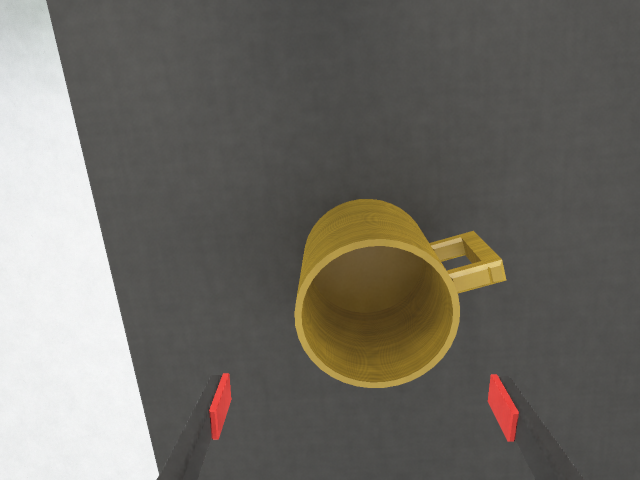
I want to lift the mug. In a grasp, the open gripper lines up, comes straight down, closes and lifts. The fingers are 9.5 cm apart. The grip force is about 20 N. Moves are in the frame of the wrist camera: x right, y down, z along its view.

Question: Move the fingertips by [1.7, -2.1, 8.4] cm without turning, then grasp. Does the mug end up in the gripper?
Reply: Yes

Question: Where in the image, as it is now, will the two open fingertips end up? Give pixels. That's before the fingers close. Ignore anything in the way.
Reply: [289, 301] and [464, 301]
